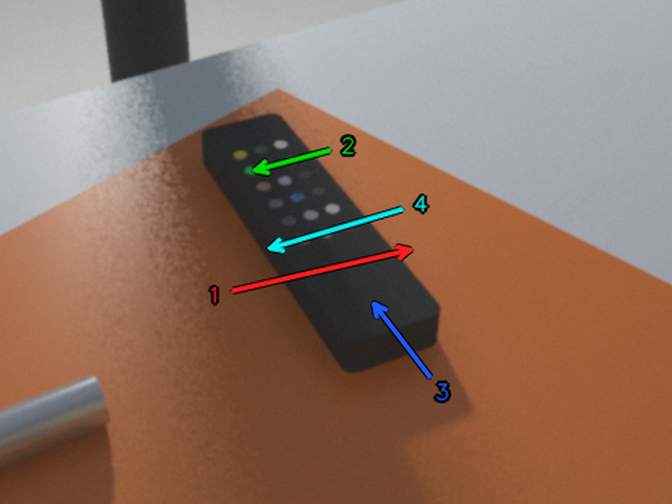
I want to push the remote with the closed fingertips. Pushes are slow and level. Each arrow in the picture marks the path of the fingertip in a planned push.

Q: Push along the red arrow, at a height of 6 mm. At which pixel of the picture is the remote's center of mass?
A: (307, 226)

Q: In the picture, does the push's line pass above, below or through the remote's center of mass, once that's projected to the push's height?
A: Below it

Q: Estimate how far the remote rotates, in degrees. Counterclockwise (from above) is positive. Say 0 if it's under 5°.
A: 39
